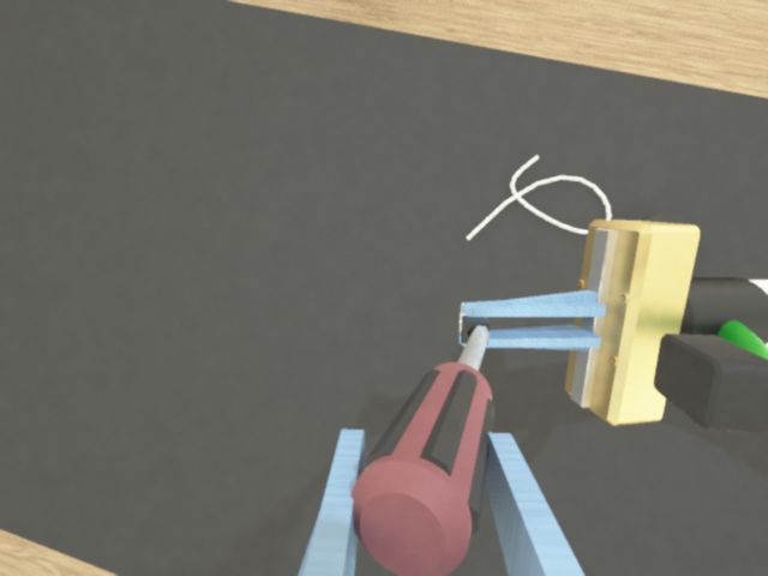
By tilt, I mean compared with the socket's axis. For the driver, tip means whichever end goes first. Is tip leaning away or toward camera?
away

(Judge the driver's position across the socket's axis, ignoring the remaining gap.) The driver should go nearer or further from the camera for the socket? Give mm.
Further, 3.1 mm.

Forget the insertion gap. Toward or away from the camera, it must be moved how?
Away from the camera

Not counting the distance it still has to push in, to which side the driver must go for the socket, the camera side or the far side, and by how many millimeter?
To the far side, 3.1 mm.

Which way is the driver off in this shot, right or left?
It's off to the right.

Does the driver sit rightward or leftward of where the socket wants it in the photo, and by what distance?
Rightward, 2.8 mm

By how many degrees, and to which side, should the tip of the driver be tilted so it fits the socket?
7.6° to the left
